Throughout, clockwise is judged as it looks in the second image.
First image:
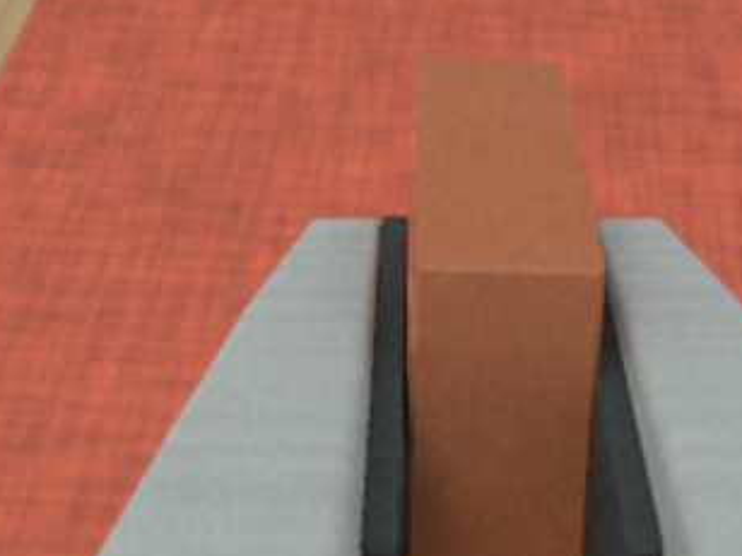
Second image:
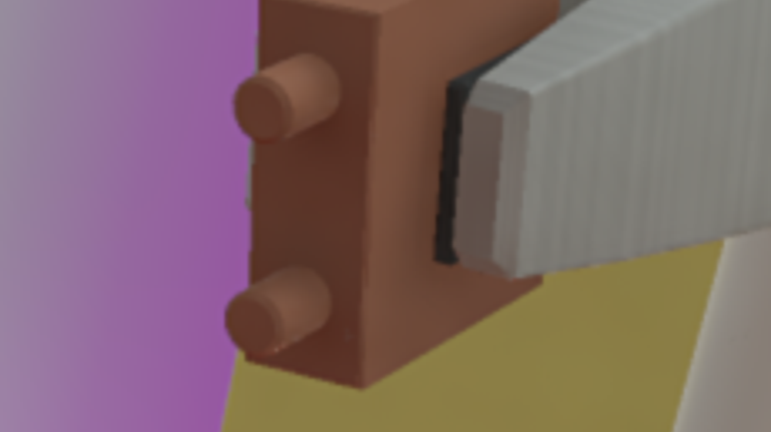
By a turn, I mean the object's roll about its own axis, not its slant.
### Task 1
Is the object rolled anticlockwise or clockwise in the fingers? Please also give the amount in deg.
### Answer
Anticlockwise, 1.7 degrees

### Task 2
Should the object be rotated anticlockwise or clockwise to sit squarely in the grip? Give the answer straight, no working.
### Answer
Clockwise
